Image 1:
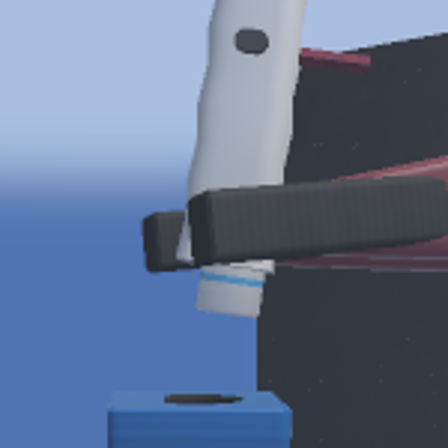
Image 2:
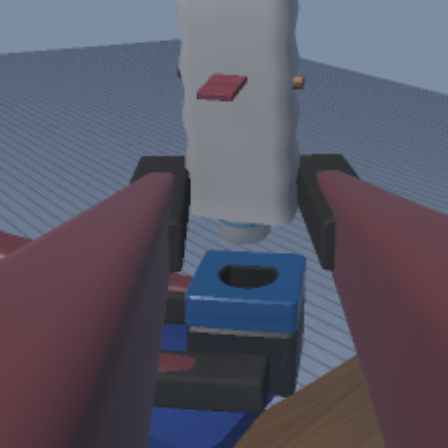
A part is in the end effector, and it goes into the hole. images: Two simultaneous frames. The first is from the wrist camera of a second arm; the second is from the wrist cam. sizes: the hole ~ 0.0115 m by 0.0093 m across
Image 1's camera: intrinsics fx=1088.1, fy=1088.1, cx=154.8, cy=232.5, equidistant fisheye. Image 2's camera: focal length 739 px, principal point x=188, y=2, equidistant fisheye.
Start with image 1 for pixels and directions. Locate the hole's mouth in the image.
x=196, y=399

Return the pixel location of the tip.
x=220, y=312

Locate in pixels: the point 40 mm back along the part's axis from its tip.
x=260, y=15

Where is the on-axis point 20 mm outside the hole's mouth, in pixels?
x=196, y=245

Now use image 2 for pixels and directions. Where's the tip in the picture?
x=244, y=231

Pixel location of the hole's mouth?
x=248, y=274

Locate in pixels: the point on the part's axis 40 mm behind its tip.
x=238, y=39

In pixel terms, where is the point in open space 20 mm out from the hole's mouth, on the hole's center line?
x=247, y=185

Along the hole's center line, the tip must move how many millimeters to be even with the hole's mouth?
11.3 mm

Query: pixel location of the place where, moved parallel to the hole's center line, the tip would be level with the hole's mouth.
x=245, y=281

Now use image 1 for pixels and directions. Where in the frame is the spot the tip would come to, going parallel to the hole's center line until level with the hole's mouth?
x=219, y=399

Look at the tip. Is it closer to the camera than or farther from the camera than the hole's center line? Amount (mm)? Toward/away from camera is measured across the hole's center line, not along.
0.0 mm

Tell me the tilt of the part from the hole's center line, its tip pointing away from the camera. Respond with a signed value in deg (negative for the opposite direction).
-1
